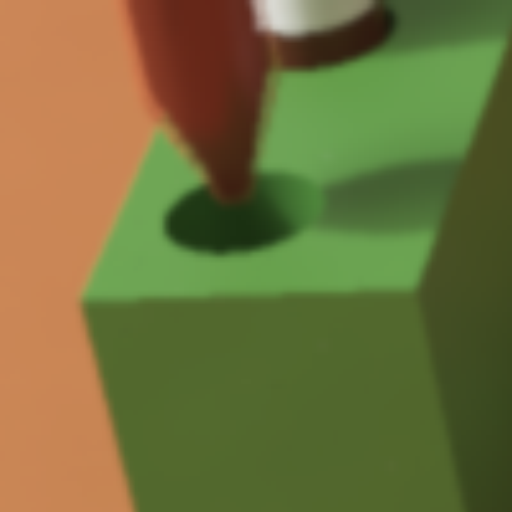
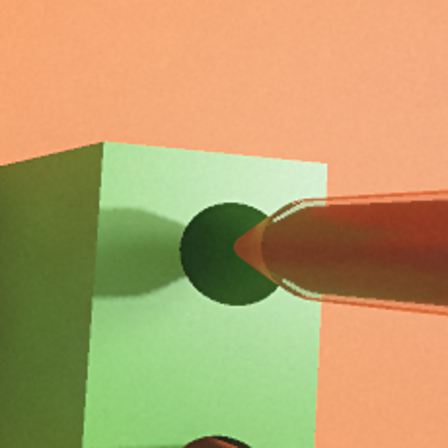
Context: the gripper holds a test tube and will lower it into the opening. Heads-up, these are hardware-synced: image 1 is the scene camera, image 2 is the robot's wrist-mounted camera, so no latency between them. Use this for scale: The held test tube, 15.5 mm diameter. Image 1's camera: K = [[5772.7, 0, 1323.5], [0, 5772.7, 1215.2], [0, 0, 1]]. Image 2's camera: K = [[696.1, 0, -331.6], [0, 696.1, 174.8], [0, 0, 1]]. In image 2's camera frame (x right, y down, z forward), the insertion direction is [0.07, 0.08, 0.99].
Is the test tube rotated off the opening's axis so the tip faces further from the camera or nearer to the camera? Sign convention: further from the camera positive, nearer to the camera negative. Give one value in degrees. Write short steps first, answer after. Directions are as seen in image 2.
If it were straight, the test tube would be seen about 35° from end-on
It's seen about 35° from end-on
Its tail end leans 35 - 35 = 0°
Final answer: 0

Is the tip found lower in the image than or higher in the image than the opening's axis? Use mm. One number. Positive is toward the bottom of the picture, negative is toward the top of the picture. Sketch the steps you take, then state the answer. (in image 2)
Tip at (246, 247), opening at (233, 253)
Gap along the axis ≈ 2.7 mm
Pushed straight in, it lands at (234, 247)
Its miss has a component of 6.6 px toward the top of the picture
Scale that way ≈ 5.76 px/mm
Offset = 6.6 / 5.76 = 1.1 mm
Final answer: -1.1

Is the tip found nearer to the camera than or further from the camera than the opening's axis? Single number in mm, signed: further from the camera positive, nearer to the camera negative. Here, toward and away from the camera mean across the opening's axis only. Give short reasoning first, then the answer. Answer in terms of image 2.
Image 2: tip at (246, 247), opening at (233, 253)
Image 1: tip at (236, 196), opening at (243, 212)
Let g be the gap along the axis, d the offset away from image 2's camera, and s the offset downward in image 2
s ≈ -1.1 mm
In image 2 it looks 1.6 mm out along the axis: 0.57 g + 0.82 d + 0.01 s = 1.6
In image 1 it looks 1.9 mm out along the axis: 0.88 g + 0.12 d + 0.46 s = 1.9
Solving: g = 2.7 mm, d = 0.1 mm
Final answer: 0.1
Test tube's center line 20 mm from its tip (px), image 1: (197, 33)
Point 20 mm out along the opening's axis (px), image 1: (205, 50)
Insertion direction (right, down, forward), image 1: [0.09, 0.76, 0.64]
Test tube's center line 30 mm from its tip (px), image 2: (422, 252)
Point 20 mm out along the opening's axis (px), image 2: (334, 258)
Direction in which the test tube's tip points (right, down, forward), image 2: [0.07, 0.08, 0.99]
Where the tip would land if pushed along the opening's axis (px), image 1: (241, 217)

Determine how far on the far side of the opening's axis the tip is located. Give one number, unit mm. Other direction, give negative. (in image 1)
-1.1

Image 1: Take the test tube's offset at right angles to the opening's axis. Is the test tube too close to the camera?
Yes.
